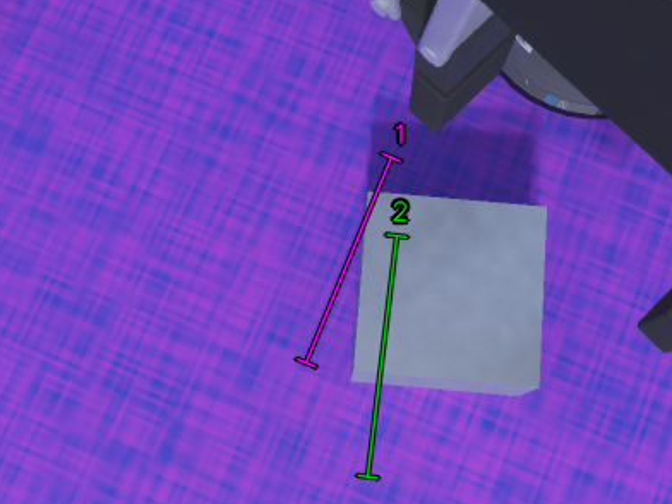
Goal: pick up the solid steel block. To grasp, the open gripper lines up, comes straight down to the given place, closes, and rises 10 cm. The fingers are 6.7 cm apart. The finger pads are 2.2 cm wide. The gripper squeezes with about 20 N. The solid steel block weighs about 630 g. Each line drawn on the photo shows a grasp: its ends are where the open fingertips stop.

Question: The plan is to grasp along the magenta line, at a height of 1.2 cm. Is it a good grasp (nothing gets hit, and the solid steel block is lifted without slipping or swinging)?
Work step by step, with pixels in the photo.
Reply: Open fingertips: [306, 362] and [391, 157]
Way in: clear.
The fingers overlap it by 2.0 cm from their tips.
They meet a corner or a slope.
That's too steep for friction to hold.
Answer: No
